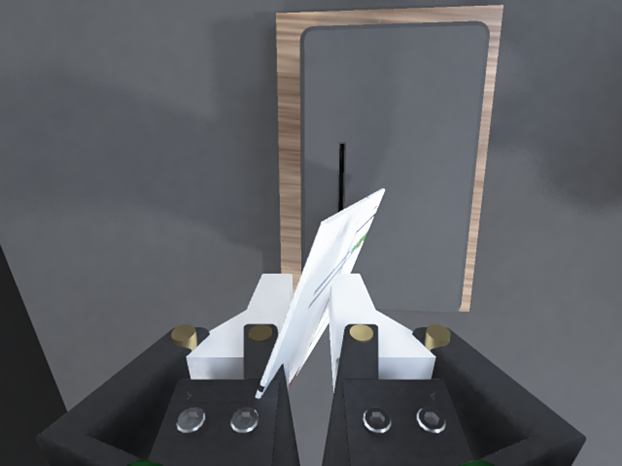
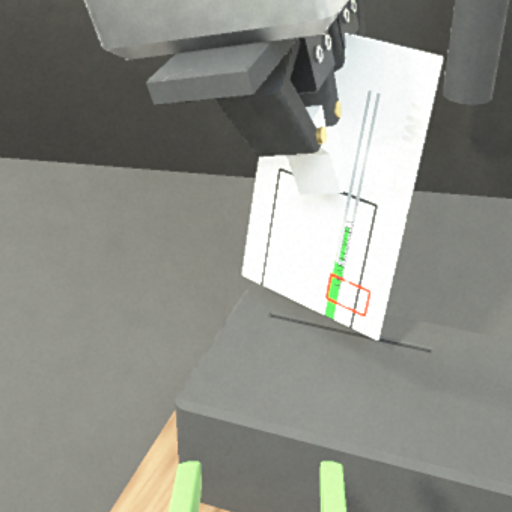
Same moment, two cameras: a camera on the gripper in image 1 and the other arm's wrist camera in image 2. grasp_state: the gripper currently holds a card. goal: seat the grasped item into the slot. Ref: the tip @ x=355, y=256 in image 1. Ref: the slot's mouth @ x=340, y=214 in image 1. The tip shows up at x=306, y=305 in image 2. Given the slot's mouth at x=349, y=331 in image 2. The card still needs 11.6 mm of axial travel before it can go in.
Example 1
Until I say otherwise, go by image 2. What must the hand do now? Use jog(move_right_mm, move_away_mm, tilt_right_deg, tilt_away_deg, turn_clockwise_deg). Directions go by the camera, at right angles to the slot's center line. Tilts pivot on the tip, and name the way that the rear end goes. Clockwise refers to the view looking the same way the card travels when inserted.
jog(14.5, 3.4, -6, -9, -20)

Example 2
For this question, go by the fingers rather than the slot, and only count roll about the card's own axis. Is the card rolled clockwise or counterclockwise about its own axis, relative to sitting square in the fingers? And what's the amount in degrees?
clockwise, 21°

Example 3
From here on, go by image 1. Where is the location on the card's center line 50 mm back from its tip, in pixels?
x=322, y=301

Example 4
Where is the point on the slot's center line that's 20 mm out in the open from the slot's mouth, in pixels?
x=338, y=225

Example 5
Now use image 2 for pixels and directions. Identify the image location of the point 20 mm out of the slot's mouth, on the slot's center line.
x=353, y=282

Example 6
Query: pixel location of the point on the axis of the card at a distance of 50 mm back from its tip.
x=333, y=158

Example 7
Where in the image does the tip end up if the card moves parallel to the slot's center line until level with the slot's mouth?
x=305, y=334

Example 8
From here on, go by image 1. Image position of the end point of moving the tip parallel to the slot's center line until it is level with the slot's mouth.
x=355, y=247
